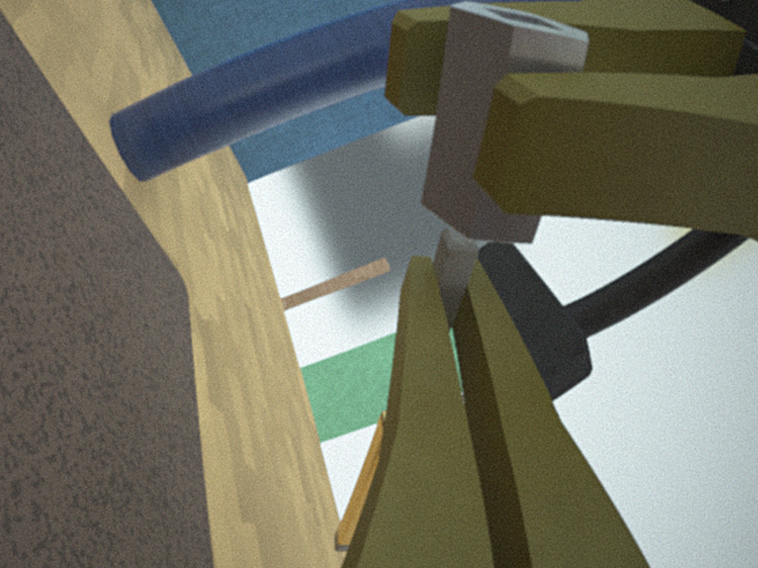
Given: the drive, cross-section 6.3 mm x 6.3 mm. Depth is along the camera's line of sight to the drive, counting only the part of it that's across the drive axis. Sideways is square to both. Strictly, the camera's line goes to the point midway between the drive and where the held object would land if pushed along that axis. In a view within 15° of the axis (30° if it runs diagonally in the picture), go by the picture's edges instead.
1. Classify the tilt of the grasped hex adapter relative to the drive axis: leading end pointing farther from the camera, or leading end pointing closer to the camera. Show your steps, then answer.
If it were straight, the grasped hex adapter would be seen about 59° from end-on
It's seen about 63° from end-on
Its rear end leans 63 - 59 = 4° farther from the camera, so its leading end points closer to the camera
=> closer

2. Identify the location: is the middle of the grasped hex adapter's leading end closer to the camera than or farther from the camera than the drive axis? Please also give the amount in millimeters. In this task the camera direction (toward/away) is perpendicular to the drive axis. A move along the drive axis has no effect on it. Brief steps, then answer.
Leading end at (482, 210), drive at (461, 236)
Gap along the axis ≈ 24.6 mm
Pushed straight on, it lands at (436, 346)
Its miss has a component of 111.0 px closer to the camera
Scale that way ≈ 3.76 px/mm
Offset = 111.0 / 3.76 = 29.5 mm
=> 29.5 mm closer

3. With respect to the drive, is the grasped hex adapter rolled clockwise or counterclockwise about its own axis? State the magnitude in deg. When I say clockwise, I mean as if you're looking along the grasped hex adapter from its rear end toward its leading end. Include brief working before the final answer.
Across its leading end, its midline runs from (423, 206) to (535, 215)
Matched to the drive, that would run from (424, 207) to (535, 214)
So it's rolled about 1° clockwise
=> 1° clockwise
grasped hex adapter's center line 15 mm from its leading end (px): (510, 90)
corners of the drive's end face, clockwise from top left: (445, 227), (469, 228), (477, 245), (452, 244)
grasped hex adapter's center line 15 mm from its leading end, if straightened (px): (513, 94)
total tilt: 4°
